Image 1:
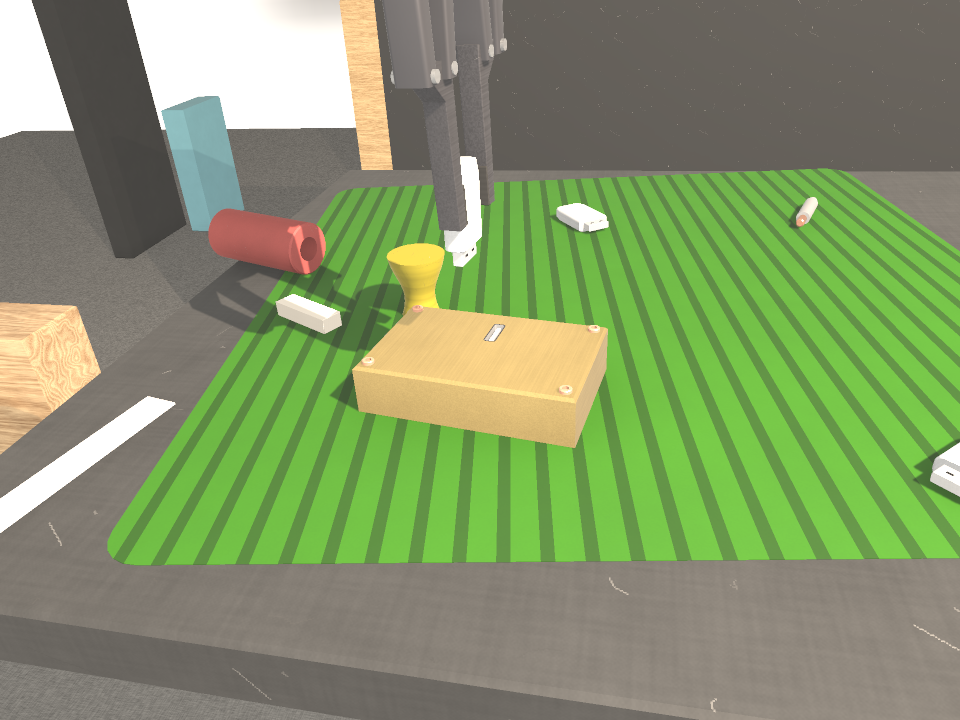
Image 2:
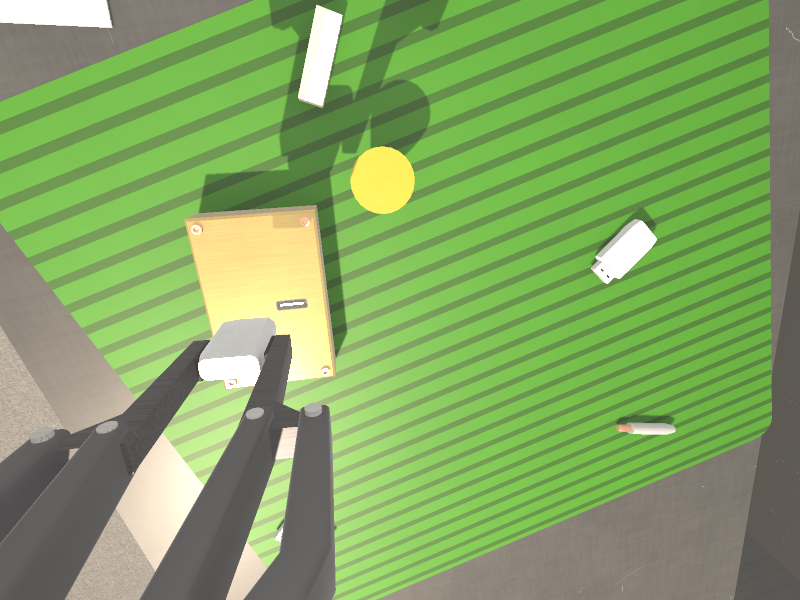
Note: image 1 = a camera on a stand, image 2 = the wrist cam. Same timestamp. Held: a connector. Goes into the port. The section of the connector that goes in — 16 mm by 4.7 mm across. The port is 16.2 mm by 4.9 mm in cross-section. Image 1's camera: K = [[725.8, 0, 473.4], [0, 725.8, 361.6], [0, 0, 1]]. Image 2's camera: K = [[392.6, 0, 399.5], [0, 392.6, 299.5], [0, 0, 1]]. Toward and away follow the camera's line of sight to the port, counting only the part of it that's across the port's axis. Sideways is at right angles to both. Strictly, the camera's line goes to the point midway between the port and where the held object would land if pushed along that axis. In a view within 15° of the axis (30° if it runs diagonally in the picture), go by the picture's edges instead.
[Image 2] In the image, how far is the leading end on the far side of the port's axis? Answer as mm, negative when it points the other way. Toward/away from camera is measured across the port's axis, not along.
-1
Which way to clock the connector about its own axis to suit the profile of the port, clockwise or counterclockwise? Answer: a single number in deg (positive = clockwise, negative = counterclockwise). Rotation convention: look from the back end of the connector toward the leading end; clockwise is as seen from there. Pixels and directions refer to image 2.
-2
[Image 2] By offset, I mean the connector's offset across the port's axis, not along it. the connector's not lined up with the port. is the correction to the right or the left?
to the right
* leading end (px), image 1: (465, 259)
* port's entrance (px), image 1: (494, 332)
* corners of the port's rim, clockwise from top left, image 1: (495, 324), (504, 325), (494, 341), (484, 340)
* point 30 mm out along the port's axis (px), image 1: (491, 273)
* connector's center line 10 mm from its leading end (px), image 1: (463, 237)
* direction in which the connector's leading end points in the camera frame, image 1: [0.06, 0.86, 0.50]
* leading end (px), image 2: (252, 322)
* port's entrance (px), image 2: (292, 304)
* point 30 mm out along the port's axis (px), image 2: (285, 325)
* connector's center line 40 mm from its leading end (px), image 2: (230, 366)
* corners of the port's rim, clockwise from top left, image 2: (276, 301), (306, 299), (307, 307), (277, 310)
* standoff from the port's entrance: 41 mm
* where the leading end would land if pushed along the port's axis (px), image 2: (267, 294)
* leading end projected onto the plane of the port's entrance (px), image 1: (470, 342)
